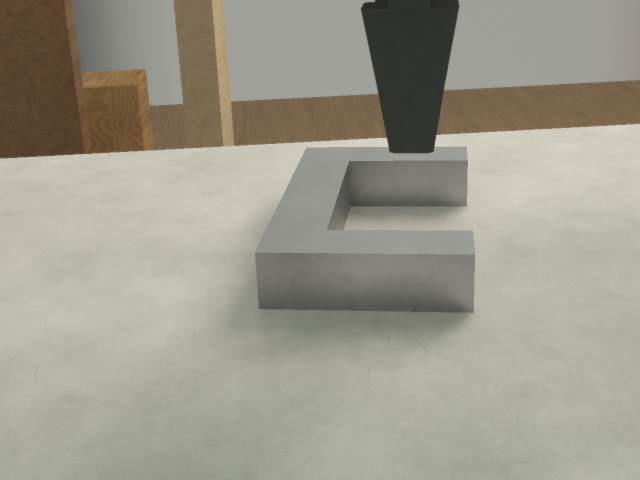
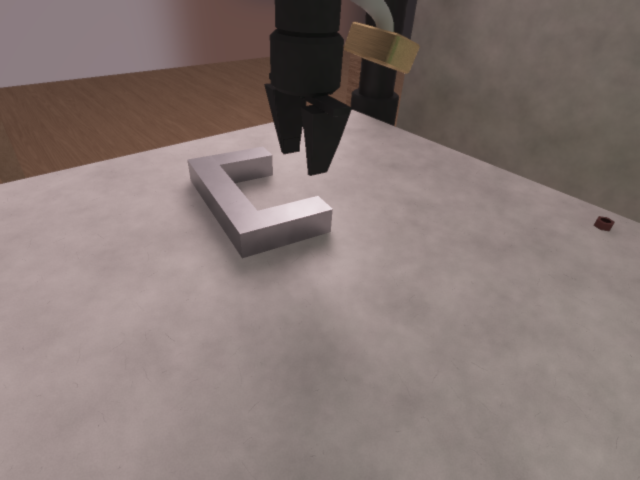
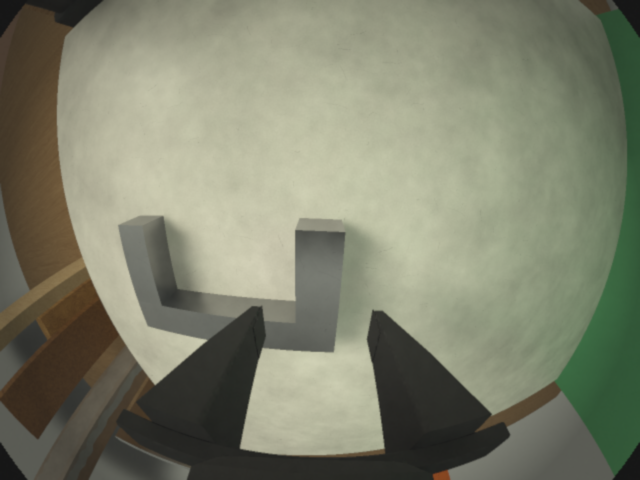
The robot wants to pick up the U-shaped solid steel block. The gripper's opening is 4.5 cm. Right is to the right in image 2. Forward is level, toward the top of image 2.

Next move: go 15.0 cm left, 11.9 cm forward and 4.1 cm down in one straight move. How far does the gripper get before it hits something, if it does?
All the way
